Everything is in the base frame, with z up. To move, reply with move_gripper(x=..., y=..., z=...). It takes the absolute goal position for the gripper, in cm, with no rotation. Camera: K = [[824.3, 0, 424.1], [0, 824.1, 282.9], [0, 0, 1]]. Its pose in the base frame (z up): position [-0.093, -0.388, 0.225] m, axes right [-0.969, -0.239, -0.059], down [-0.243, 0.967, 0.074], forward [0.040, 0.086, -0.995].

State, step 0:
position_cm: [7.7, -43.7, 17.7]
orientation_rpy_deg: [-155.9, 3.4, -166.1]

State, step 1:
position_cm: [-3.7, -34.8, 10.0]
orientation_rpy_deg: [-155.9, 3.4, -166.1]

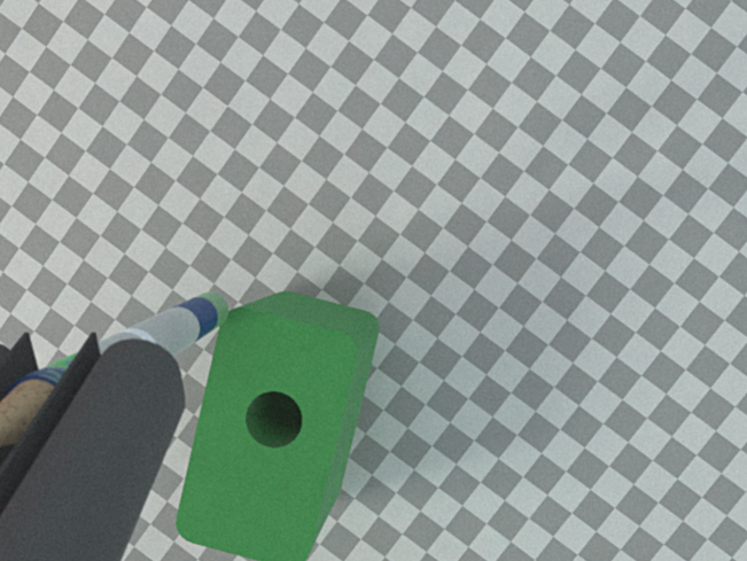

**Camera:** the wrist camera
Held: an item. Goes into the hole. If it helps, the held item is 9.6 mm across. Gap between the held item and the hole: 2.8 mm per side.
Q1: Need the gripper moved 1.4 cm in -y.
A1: move_gripper(x=-3.7, y=-36.2, z=10.0)

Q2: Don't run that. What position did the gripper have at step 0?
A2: [7.7, -43.7, 17.7]

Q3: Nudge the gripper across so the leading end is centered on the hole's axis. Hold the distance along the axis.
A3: move_gripper(x=-5.9, y=-32.3, z=10.0)
